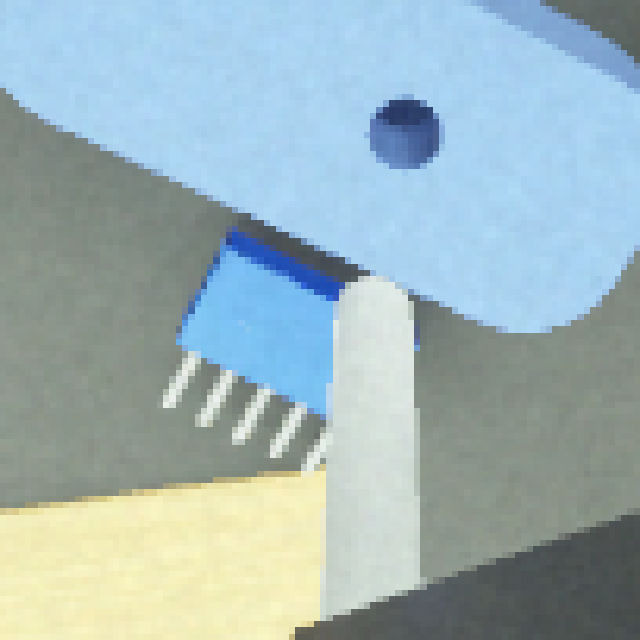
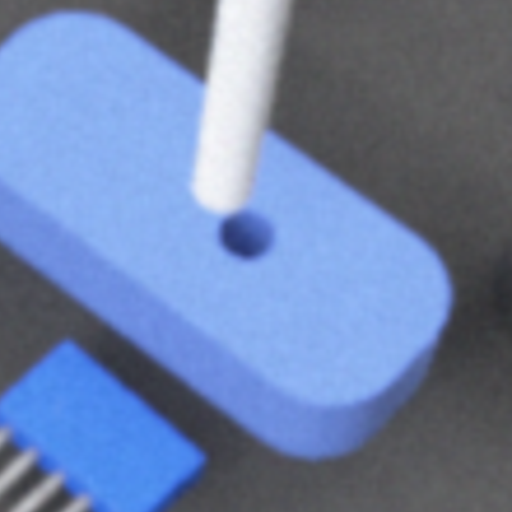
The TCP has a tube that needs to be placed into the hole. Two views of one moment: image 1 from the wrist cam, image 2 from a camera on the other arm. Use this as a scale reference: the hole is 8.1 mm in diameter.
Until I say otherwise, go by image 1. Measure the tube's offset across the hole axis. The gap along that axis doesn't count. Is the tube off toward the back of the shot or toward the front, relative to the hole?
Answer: Toward the back
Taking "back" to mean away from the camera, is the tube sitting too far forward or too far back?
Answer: too far back
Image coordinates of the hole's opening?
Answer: (405, 135)
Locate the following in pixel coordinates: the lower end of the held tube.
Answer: (373, 313)
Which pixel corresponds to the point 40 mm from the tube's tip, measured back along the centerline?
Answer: (371, 531)
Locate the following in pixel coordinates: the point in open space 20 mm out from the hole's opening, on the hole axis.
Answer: (408, 206)
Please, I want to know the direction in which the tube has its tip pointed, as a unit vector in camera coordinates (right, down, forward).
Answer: [-0.02, -0.59, 0.81]
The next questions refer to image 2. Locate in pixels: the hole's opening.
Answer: (246, 235)
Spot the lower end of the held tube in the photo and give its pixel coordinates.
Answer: (224, 185)
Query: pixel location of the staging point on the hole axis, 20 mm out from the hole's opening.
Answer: (262, 153)
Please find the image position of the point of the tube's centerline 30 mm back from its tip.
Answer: (248, 41)
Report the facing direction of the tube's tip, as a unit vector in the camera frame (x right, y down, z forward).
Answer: [0.00, 0.41, 0.91]
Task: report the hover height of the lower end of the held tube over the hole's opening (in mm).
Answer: 25 mm
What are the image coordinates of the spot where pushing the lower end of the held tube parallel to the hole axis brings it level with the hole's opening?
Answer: (207, 285)
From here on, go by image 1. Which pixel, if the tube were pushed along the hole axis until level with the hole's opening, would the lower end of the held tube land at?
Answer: (374, 216)
